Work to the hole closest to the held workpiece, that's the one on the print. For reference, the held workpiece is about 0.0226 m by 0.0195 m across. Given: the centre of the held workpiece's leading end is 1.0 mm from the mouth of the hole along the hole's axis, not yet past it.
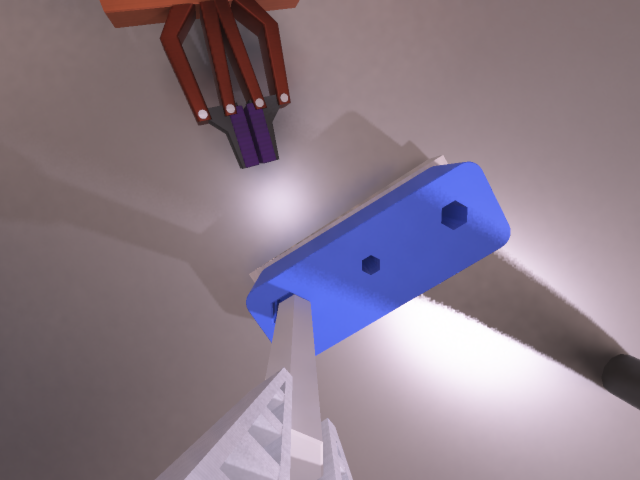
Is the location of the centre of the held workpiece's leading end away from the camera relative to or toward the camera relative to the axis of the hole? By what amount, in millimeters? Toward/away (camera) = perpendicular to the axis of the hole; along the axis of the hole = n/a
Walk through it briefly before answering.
Leading end at (295, 310), hole at (290, 313)
Gap along the axis ≈ 1.0 mm
Pushed straight in, it lands at (295, 310)
Its miss has a component of 3.3 px toward the camera
Scale that way ≈ 1.48 px/mm
Offset = 3.3 / 1.48 = 2.2 mm
=> toward, 2.2 mm
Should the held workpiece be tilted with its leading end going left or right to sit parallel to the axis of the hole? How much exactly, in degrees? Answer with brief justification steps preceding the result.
Leading end at (295, 310)
50 mm back along its center line: (293, 354)
If it were straight, that would be at (288, 356)
The difference has a component of 4.2 px right
At about 2.15 px/mm, that's 4.2 / 2.15 = 2.0 mm
Its rear end leans asin(2.0 / 50) = 2° that way, so its leading end points left
=> right, 2 deg
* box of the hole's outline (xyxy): [272, 294, 309, 331]
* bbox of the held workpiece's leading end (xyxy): [280, 296, 309, 325]
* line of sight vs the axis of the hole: 25 deg
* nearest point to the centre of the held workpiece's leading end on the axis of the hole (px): (290, 313)
